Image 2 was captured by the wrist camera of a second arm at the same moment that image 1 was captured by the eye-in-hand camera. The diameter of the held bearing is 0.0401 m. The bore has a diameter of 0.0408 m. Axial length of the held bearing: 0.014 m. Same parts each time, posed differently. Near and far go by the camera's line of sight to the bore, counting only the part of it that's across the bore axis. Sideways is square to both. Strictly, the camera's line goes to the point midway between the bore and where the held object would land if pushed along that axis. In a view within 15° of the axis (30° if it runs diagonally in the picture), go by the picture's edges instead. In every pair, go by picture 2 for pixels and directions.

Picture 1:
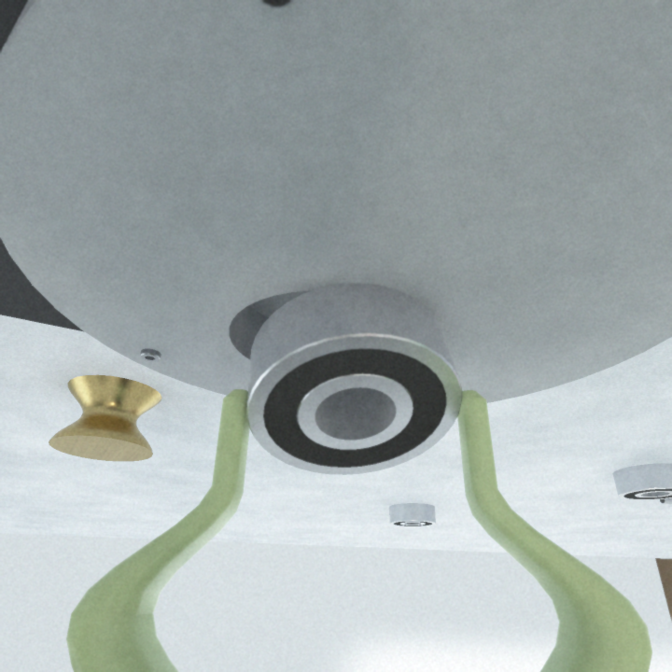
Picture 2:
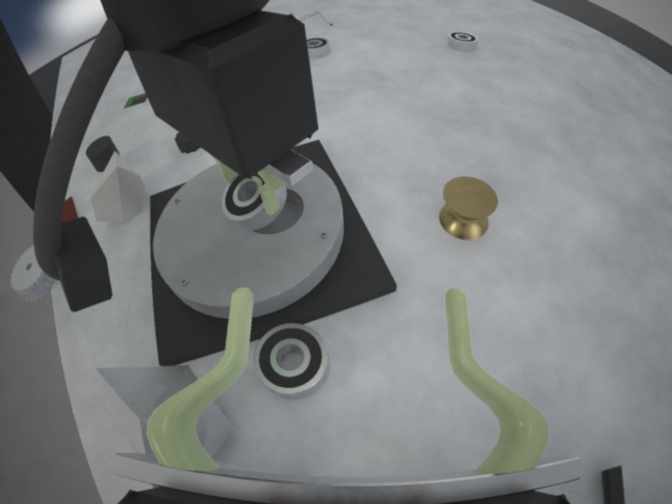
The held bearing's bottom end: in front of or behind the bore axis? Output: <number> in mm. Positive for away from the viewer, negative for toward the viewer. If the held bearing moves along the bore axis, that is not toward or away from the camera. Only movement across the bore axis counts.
3.3

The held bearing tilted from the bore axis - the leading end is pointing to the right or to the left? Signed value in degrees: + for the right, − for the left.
21

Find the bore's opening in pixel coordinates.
[272, 209]

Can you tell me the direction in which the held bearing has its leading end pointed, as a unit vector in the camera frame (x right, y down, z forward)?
[0.38, 0.38, 0.84]

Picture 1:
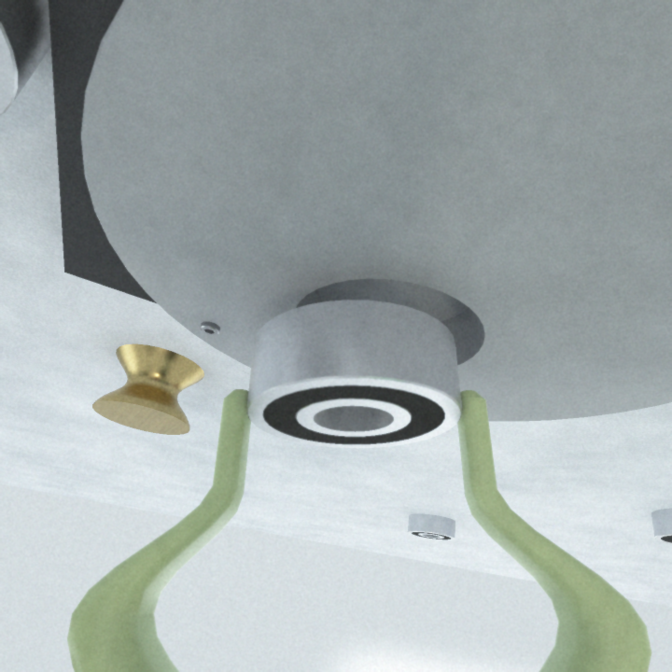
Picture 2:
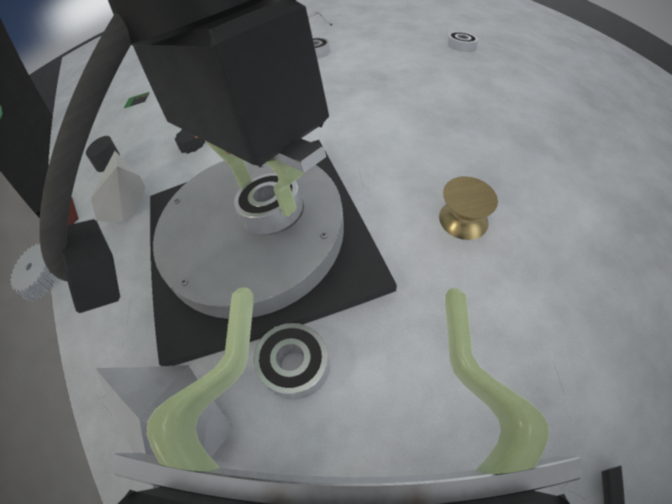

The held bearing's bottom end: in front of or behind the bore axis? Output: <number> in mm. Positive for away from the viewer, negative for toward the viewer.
-7.3

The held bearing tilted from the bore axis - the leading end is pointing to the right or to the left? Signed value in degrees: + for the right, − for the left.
3

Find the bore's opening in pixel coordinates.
[272, 209]

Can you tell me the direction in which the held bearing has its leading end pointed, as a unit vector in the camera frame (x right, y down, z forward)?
[0.17, 0.64, 0.75]

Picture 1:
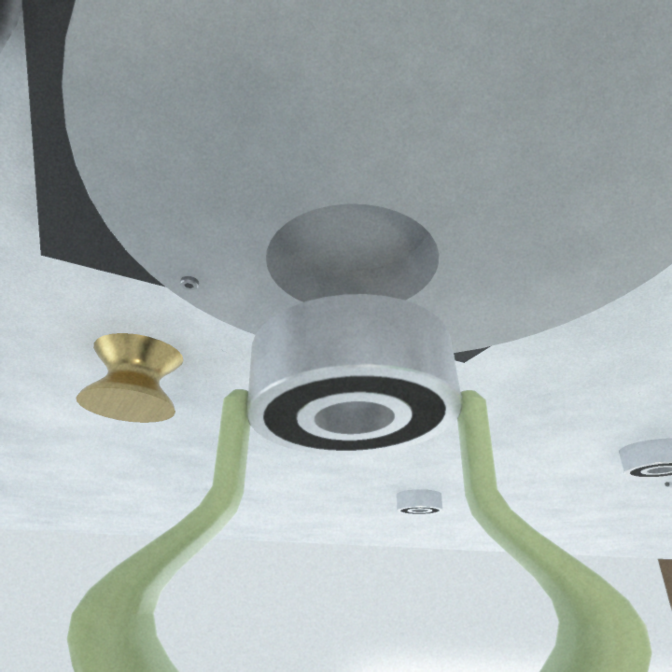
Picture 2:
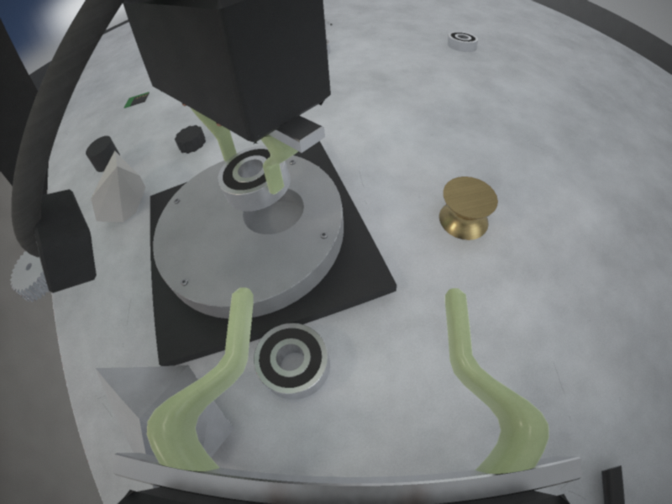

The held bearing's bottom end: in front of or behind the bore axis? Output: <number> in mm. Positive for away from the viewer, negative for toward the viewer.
-2.4

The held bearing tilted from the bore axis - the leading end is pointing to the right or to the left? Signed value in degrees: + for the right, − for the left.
4

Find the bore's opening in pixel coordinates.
[272, 209]

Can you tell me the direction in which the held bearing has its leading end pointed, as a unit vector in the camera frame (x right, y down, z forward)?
[0.15, 0.56, 0.82]
